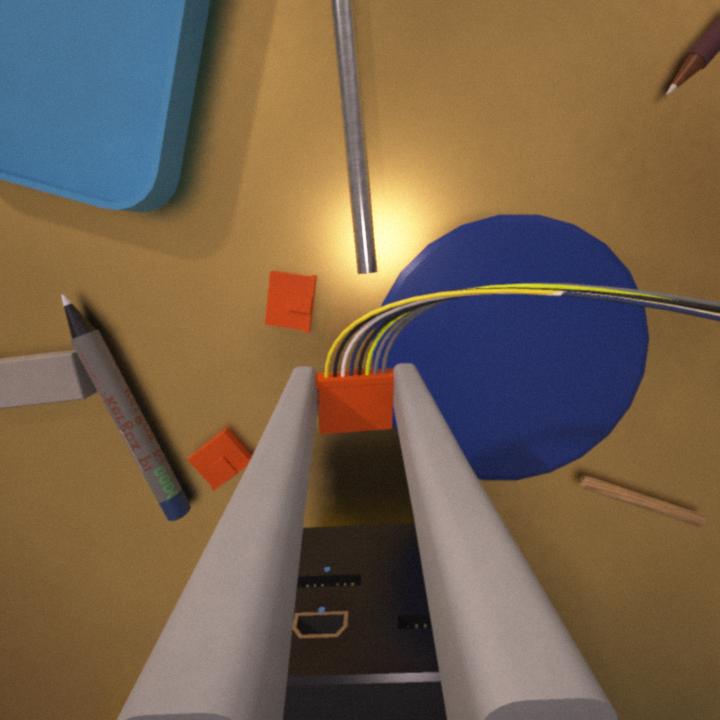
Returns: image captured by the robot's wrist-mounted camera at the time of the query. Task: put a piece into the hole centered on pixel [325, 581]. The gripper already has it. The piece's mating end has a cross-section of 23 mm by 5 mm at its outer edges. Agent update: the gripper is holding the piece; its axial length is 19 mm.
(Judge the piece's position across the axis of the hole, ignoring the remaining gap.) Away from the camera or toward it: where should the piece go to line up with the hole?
Toward it
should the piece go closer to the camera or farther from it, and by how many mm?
closer to the camera, 7 mm
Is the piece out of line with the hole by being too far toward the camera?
No
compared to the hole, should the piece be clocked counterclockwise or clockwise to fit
clockwise
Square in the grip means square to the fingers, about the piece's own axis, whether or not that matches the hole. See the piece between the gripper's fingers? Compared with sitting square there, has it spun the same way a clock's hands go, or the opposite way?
It has spun the opposite way to a clock's hands, by 7°.
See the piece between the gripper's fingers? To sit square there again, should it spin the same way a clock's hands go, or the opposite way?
It should spin the same way as a clock's hands, by 7°.
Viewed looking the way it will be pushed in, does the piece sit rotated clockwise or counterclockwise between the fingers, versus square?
counterclockwise
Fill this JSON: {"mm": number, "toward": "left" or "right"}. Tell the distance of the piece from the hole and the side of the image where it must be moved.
{"mm": 14, "toward": "left"}
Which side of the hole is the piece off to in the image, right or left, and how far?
Right, 14 mm
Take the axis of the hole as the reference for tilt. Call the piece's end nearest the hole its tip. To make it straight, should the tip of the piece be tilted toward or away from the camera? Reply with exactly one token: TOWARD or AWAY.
TOWARD
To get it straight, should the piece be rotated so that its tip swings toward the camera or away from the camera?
Toward the camera
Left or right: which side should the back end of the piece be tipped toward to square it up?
Left
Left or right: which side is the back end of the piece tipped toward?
Right
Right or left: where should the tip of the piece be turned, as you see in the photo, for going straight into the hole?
right
